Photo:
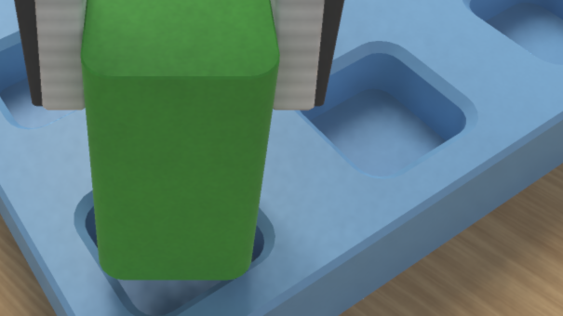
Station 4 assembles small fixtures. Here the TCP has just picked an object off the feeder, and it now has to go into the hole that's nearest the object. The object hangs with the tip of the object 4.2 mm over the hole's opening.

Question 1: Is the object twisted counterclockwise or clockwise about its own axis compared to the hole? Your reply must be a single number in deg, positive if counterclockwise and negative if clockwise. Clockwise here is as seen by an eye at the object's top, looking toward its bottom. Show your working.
Across its bottom, its midline runs from (101, 216) to (247, 216)
Matched to the hole, that would run from (110, 248) to (233, 185)
So it's rolled about 31° clockwise
So: -31
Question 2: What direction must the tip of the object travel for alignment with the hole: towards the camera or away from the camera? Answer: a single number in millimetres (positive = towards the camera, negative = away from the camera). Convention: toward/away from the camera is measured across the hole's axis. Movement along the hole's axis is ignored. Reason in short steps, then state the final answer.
Bottom at (174, 216), hole at (172, 224)
Gap along the axis ≈ 4.2 mm
Pushed straight in, it lands at (175, 228)
Its miss has a component of 3.7 px towards the camera
Scale that way ≈ 4.44 px/mm
Offset = 3.7 / 4.44 = 0.8 mm
So: -0.8
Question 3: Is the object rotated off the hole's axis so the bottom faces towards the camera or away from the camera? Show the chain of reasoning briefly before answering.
Bottom at (174, 216)
50 mm back along its center line: (178, 12)
If it were straight, that would be at (150, 23)
The difference has a component of 8.1 px away from the camera
At about 4.57 px/mm, that's 8.1 / 4.57 = 1.8 mm
Its top leans asin(1.8 / 50) = 2° that way, so its bottom points towards the camera
So: towards
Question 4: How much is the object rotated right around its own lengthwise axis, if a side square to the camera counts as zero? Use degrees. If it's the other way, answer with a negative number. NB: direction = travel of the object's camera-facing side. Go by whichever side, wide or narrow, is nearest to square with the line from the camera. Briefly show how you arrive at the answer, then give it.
Across its bottom, its midline runs from (101, 216) to (247, 216)
Square to the camera, that would run from (101, 214) to (247, 218)
So it's rolled about 2° right
So: 2
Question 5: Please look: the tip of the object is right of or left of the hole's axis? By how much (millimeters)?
0.6 mm right
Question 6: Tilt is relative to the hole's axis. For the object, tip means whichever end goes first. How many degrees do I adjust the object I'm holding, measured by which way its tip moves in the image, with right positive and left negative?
5°
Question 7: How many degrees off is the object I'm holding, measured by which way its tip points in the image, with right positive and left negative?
-5°
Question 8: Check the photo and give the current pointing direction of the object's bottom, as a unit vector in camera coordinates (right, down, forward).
[0.00, 0.75, 0.66]
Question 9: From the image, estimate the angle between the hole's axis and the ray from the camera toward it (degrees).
33
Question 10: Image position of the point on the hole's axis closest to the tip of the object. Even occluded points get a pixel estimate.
(170, 212)
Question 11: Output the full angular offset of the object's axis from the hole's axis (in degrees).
5
